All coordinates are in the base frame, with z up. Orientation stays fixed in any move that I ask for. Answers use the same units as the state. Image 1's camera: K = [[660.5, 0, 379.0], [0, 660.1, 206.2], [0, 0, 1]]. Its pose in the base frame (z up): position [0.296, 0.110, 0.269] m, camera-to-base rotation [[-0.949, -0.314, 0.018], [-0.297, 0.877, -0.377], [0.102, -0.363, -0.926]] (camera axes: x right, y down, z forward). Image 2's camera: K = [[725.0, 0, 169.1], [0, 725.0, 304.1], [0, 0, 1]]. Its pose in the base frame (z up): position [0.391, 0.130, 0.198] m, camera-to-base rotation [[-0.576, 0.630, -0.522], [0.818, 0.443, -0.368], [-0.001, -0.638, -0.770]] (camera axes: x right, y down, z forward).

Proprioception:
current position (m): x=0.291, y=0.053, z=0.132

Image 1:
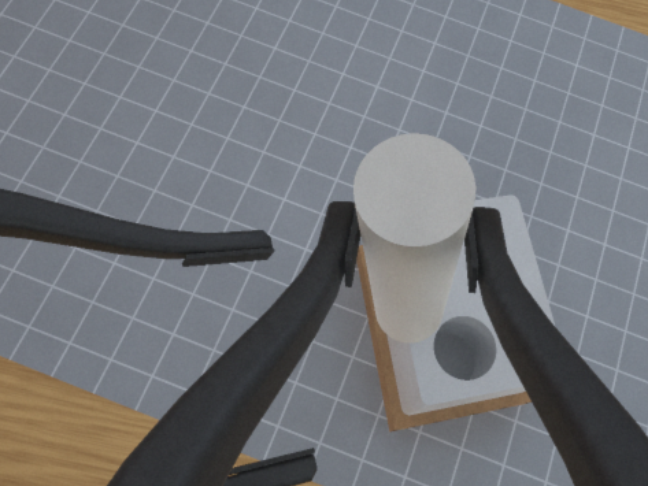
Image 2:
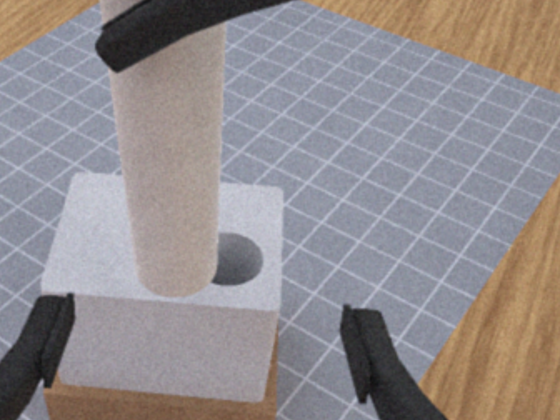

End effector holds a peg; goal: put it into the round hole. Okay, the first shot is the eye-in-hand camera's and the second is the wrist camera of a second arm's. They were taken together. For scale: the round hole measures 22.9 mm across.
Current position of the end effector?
x=0.291, y=0.053, z=0.132
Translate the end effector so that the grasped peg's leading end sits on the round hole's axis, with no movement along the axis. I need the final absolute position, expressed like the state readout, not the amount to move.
x=0.267, y=0.055, z=0.132
